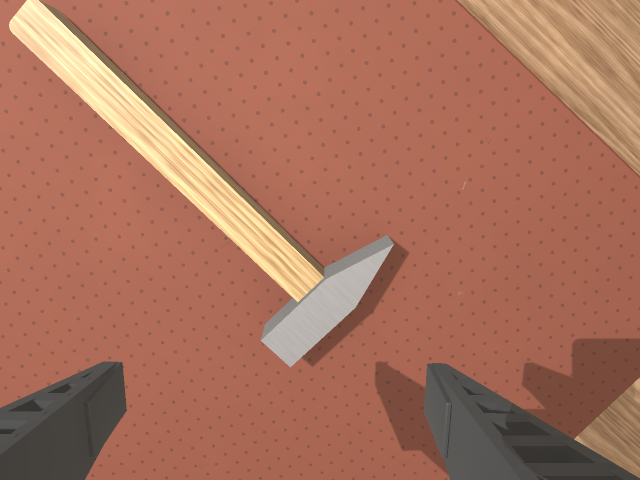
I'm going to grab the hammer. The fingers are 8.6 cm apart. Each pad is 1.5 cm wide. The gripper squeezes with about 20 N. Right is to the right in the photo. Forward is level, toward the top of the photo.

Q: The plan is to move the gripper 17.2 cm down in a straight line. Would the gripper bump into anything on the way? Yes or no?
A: Yes
